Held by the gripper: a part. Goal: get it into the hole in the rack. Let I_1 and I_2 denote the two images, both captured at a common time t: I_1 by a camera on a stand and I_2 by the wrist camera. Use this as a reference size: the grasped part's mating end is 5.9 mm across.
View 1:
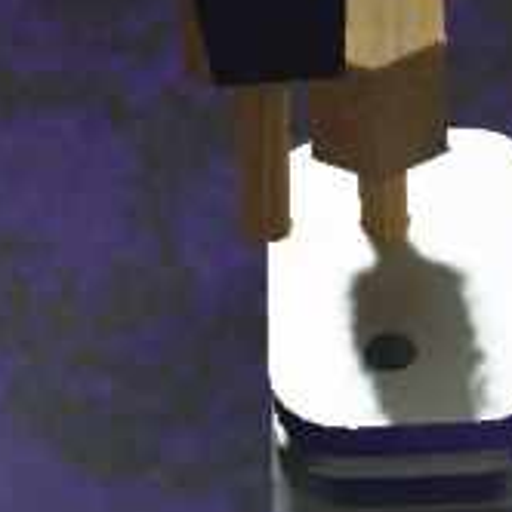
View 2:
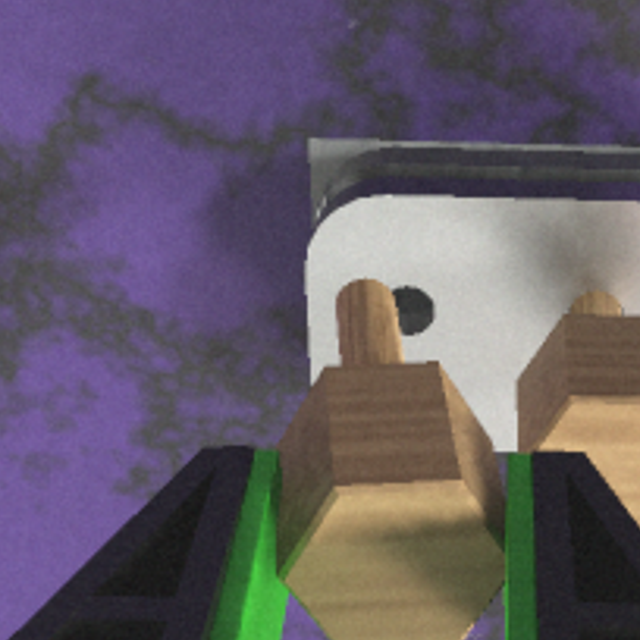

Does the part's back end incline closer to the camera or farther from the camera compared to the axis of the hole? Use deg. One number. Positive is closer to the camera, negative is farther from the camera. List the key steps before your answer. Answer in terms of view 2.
Tip at [365, 305]
30 mm back along its center line: [387, 479]
If it were straight, that would be at [338, 470]
The difference has a component of 4.3 px farther from the camera
At about 10.2 px/mm, that's 4.3 / 10.2 = 0.4 mm
Its back end leans asin(0.4 / 30) = 1° that way, so its tip points closer to the camera
Final answer: -1
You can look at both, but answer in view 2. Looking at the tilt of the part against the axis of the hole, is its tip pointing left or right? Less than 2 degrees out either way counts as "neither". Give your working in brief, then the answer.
Tip at [365, 305]
30 mm back along its center line: [387, 479]
If it were straight, that would be at [338, 470]
The difference has a component of 49.7 px right
At about 12.21 px/mm, that's 49.7 / 12.21 = 4.1 mm
Its back end leans asin(4.1 / 30) = 8° that way, so its tip points left
Final answer: left
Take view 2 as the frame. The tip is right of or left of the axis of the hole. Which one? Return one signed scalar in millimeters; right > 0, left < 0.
-4.6
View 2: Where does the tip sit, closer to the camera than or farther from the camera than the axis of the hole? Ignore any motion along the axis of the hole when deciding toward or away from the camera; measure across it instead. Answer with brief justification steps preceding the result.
View 2: tip at [365, 305], hole at [407, 311]
View 1: tip at [266, 228], hole at [390, 351]
Let g be the gap along the axis, d the offset away from view 2's camera, and s the offset to the right in view 2
s ≈ -4.6 mm
In view 2 it looks 0.0 mm out along the axis: 0.45 g + 0.89 d + 0.02 s = 0.0
In view 1 it looks 14.8 mm out along the axis: 0.68 g - 0.11 d + 0.73 s = 14.8
Solving: g = 24.7 mm, d = -12.4 mm
Final answer: closer
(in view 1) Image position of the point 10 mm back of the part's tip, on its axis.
[263, 157]
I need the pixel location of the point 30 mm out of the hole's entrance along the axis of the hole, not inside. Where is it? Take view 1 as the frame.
[379, 170]
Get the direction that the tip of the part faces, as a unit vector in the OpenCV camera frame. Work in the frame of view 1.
[0.11, 0.77, 0.62]
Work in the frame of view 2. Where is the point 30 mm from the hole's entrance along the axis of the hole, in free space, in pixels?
[393, 447]
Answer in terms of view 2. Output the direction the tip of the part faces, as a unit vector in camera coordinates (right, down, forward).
[-0.13, -0.61, 0.79]
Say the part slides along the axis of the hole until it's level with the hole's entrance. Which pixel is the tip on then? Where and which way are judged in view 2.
[381, 205]
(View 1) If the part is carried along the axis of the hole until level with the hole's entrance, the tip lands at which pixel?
[280, 375]
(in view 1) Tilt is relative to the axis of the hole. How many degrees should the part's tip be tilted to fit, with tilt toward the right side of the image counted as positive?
2°
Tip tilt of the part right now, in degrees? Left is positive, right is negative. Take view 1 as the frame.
+2°
